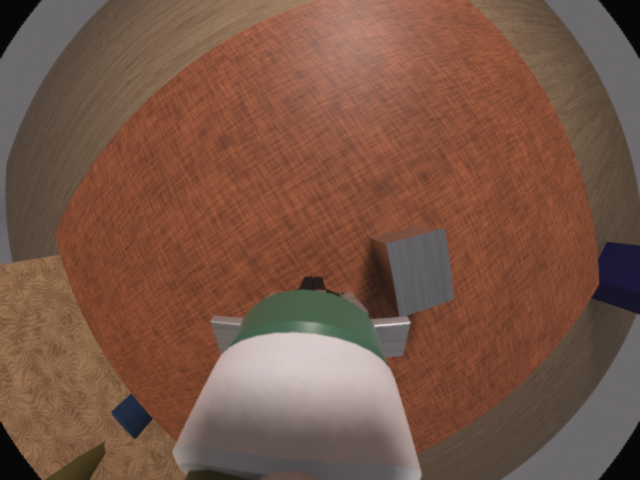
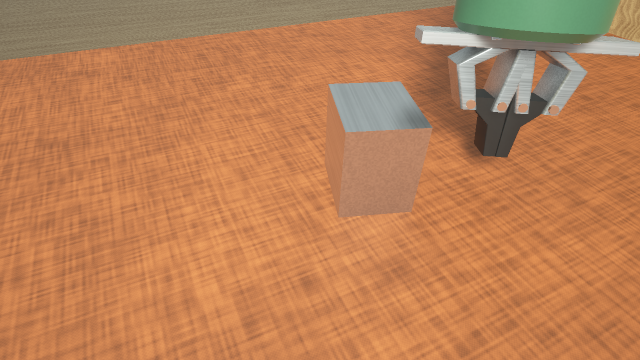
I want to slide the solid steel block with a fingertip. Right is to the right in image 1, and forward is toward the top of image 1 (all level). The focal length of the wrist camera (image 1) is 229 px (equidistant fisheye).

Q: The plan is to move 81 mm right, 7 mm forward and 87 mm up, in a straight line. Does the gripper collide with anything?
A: No
